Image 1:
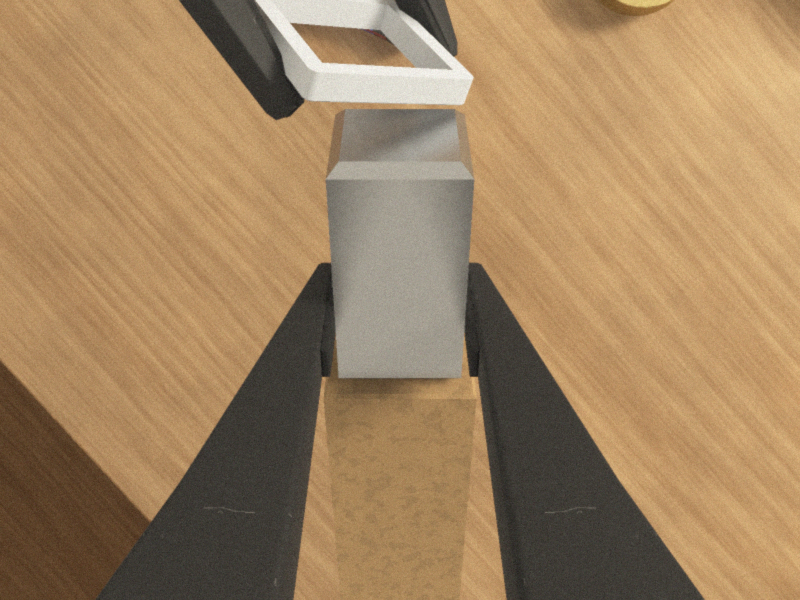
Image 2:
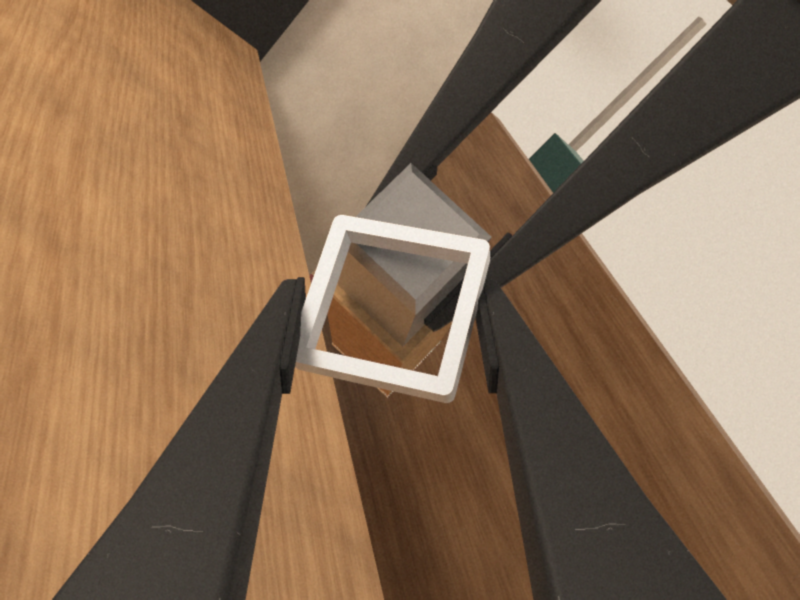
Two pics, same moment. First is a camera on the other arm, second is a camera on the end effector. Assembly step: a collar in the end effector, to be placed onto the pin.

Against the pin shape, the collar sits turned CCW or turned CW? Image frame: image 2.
CCW
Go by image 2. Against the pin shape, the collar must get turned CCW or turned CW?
CW
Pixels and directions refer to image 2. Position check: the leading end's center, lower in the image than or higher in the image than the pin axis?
lower
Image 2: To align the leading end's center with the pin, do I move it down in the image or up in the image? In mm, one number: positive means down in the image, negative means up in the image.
-17.1
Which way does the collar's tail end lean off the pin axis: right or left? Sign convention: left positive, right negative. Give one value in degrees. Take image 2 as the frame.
11
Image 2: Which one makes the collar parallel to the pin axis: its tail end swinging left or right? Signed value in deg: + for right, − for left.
11
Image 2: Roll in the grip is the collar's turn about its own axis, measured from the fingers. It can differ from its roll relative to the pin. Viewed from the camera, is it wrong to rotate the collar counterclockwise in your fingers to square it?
No
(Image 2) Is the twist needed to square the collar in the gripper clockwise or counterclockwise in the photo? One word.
counterclockwise
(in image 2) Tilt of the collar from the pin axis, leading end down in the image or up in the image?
down
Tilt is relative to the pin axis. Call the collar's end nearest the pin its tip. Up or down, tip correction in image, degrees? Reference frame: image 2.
Up 12°
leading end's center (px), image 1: (350, 58)
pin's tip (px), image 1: (400, 133)
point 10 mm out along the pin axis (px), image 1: (400, 75)
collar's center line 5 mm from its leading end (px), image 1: (358, 31)
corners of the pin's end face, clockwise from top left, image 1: (345, 108), (454, 108), (461, 161), (338, 161)
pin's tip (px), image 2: (413, 234)
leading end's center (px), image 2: (393, 310)
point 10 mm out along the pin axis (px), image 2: (417, 219)
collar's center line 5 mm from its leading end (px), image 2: (389, 299)
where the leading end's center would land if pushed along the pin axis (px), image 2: (391, 317)
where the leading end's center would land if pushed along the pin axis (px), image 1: (352, 94)
